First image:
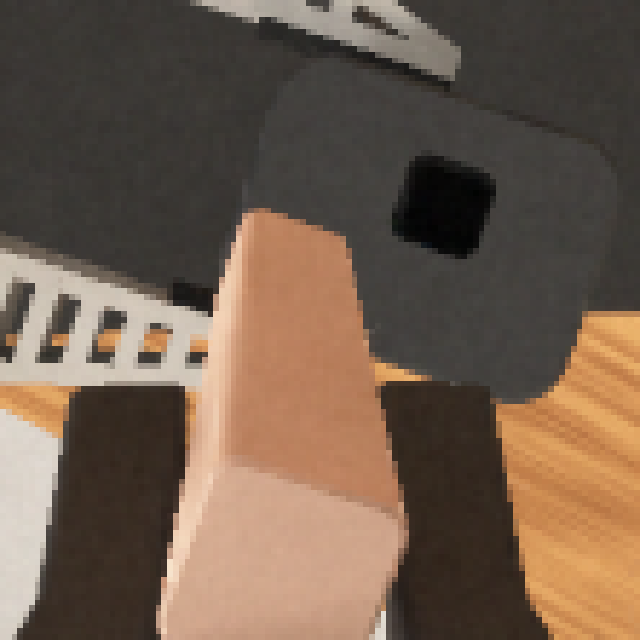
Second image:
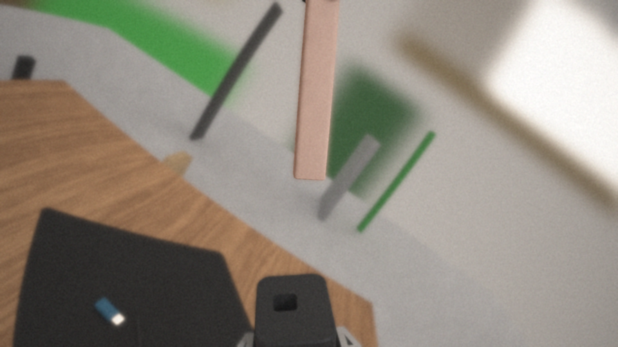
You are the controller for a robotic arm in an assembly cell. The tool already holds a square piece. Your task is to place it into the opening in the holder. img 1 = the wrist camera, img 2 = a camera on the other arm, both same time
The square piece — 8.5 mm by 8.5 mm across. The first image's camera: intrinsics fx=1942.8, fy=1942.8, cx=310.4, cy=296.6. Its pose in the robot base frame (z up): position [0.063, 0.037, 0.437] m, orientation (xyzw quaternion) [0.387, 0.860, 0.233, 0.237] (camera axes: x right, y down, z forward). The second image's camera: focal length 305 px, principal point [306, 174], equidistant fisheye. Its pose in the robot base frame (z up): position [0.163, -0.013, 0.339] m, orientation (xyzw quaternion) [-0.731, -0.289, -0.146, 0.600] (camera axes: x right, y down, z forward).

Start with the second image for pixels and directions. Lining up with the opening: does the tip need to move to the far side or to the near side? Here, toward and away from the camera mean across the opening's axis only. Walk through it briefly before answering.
Tip at [308, 176], opening at [284, 302]
Gap along the axis ≈ 56.8 mm
Pushed straight in, it lands at [311, 317]
Its miss has a component of 17.0 px to the near side
Scale that way ≈ 1.86 px/mm
Offset = 17.0 / 1.86 = 9.1 mm
Answer: far side

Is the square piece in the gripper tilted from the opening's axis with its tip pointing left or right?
left

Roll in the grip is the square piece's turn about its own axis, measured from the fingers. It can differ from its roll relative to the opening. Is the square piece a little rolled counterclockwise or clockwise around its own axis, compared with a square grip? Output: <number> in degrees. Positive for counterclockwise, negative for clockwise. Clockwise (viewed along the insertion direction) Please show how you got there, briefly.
Across its tip, its midline runs from [292, 175] to [323, 177]
Square in the fingers, that would run from [293, 176] to [322, 175]
So it's rolled about 19° clockwise
Answer: -19

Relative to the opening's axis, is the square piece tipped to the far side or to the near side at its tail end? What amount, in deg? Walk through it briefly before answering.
If it were straight, the square piece would be seen about 68° from end-on
It's seen about 76° from end-on
Its tail end leans 76 - 68 = 8° to the far side, so its tip points to the near side
Answer: far side, 8°

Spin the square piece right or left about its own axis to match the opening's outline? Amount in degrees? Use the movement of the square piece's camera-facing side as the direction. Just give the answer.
right, 1°
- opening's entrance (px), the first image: [443, 205]
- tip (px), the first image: [282, 272]
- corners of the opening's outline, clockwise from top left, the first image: [414, 147], [501, 176], [472, 263], [385, 234]
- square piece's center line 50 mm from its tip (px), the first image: [282, 431]
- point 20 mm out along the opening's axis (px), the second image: [281, 263]
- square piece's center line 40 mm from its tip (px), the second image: [319, 29]
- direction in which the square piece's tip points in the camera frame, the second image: [-0.08, 0.97, 0.23]
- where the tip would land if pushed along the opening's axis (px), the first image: [331, 262]
